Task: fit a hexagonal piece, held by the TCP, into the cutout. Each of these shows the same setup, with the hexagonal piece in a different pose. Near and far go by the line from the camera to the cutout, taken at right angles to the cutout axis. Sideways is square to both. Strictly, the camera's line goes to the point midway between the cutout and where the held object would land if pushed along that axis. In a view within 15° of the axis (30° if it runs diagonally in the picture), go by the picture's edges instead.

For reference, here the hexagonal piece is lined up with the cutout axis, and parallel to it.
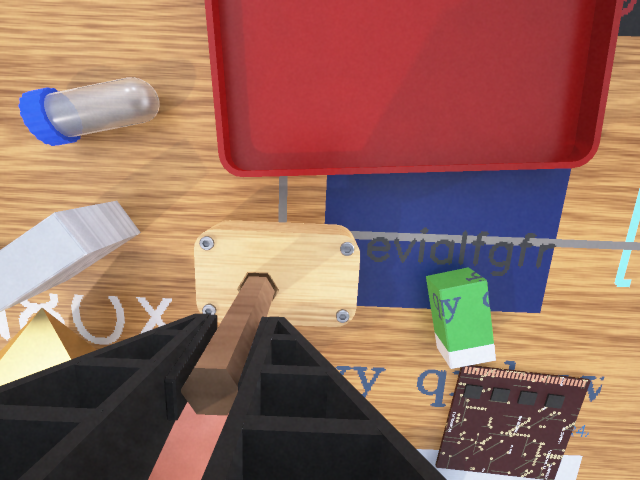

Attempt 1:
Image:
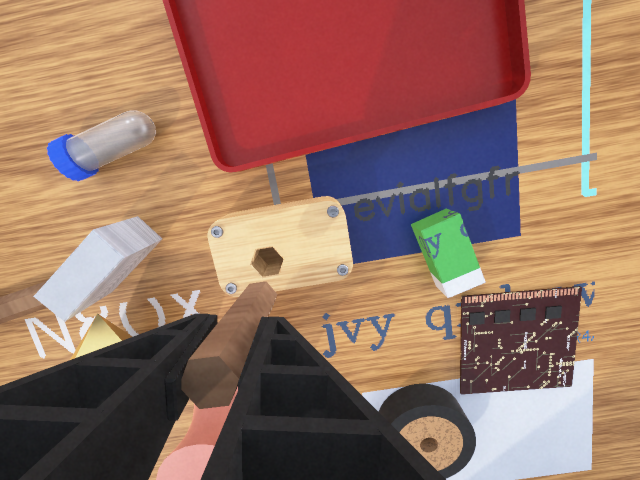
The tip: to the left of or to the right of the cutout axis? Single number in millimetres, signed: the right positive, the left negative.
3.5

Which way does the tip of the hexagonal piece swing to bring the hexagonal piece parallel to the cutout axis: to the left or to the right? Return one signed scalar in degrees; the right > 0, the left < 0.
-3.2

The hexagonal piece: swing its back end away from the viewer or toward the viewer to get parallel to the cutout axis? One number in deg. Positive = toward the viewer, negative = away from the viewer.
-3.6
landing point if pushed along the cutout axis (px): [269, 274]

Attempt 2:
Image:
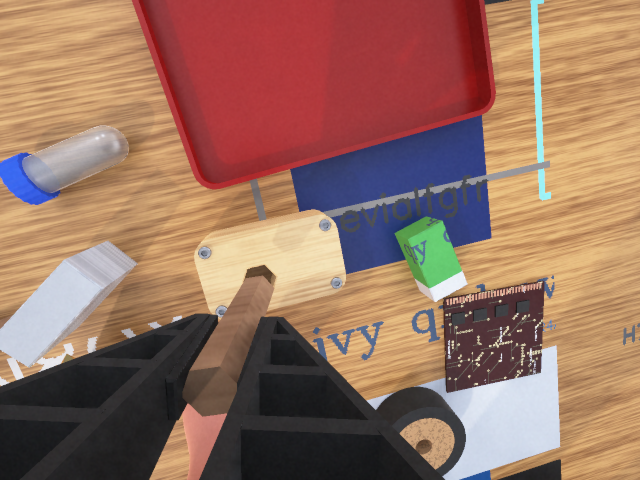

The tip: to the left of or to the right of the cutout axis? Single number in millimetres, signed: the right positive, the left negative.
-0.7

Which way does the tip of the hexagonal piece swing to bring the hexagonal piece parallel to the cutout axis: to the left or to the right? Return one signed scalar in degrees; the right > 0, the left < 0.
-8.9

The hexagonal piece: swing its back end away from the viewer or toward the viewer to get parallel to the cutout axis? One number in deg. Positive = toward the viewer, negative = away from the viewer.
2.4
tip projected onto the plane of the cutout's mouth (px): [258, 276]
